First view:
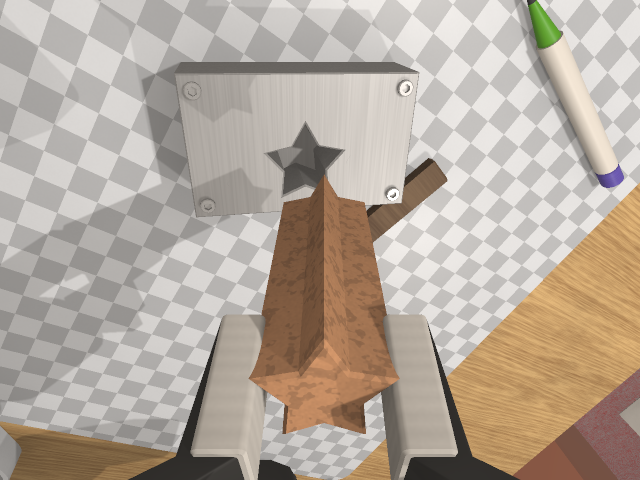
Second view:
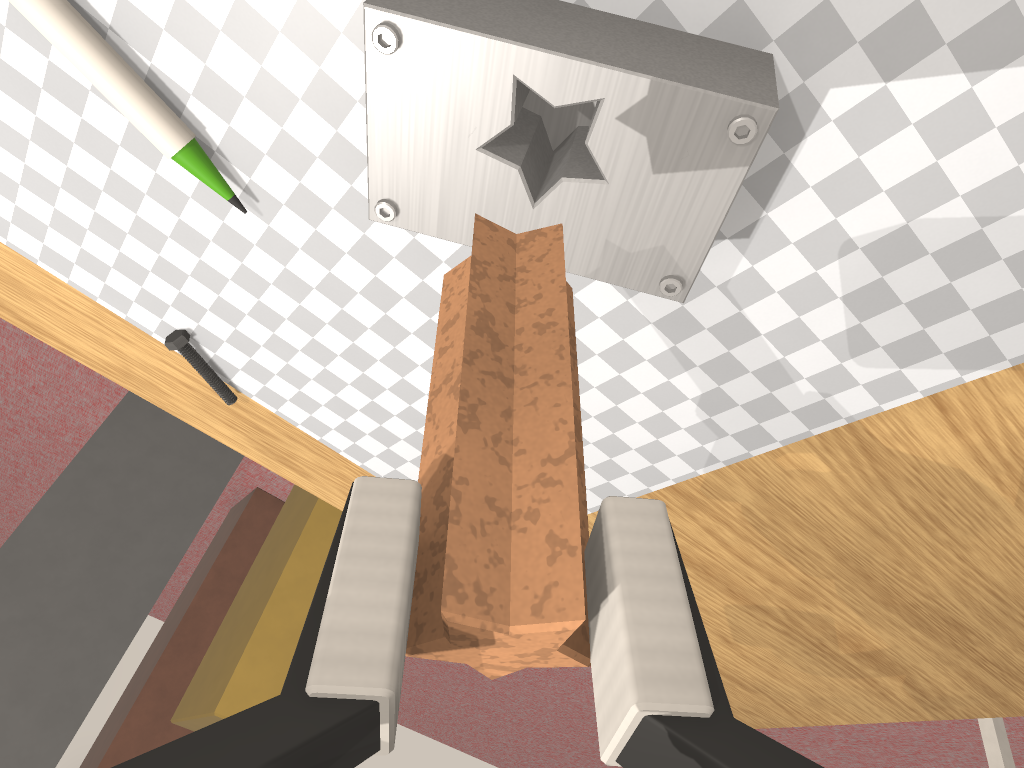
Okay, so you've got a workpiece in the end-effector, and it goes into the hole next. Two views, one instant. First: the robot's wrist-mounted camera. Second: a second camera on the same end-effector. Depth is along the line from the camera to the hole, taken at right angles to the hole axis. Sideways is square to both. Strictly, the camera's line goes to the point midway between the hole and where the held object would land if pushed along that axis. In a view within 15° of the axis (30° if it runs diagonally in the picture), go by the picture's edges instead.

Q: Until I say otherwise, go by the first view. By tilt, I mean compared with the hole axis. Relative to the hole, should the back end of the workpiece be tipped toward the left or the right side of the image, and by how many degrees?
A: Toward the right side, 11 degrees

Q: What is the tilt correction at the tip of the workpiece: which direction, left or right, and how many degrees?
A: Left, 11°

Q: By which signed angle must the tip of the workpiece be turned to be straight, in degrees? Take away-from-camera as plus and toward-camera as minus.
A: -5°

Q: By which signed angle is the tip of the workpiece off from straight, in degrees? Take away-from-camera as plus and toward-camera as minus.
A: +5°

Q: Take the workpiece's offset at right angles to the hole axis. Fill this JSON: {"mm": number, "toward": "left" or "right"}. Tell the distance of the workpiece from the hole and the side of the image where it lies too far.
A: {"mm": 1.3, "toward": "left"}

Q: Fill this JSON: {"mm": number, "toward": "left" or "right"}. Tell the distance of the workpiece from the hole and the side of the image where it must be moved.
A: {"mm": 1.3, "toward": "right"}
